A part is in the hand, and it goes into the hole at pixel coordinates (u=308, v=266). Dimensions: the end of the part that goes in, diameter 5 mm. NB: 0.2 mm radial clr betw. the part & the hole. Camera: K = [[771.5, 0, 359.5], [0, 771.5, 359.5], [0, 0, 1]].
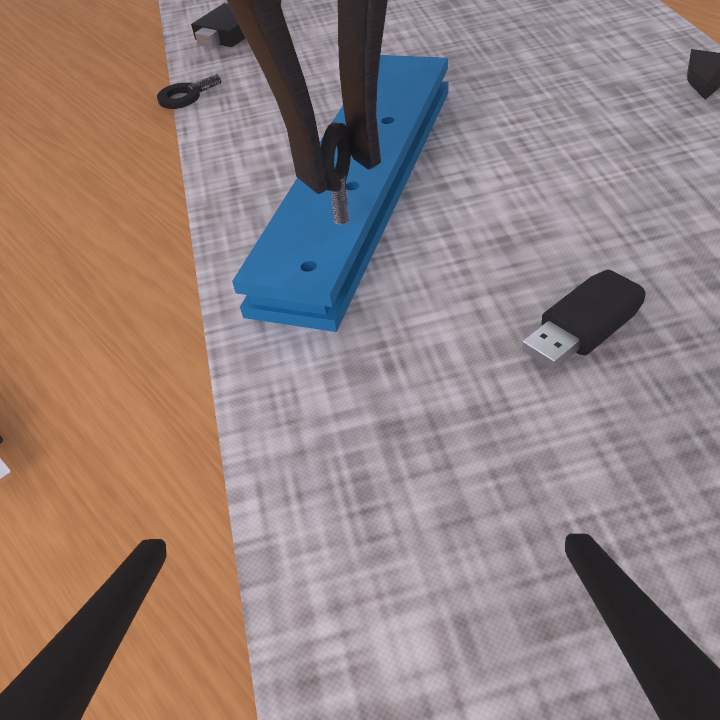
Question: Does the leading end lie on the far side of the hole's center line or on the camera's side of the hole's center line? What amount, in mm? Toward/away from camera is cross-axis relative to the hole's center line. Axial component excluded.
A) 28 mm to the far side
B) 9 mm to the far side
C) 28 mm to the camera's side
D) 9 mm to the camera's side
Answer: B
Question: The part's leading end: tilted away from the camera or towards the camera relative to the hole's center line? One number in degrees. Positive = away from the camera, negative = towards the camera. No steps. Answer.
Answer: -3.9
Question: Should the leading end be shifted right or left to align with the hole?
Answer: Left
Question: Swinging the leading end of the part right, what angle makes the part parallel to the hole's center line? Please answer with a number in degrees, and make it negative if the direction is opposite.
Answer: +3.4
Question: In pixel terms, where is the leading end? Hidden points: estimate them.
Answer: (341, 220)
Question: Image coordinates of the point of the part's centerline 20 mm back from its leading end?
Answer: (336, 164)
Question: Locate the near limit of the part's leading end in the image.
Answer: (342, 224)
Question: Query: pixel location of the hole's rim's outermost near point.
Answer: (309, 271)
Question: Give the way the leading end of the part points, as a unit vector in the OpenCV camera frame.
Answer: [0.06, 0.74, 0.67]
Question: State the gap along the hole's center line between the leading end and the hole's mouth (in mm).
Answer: 9
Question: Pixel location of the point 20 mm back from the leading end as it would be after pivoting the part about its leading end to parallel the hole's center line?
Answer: (333, 167)
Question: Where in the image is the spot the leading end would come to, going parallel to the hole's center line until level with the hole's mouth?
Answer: (344, 242)
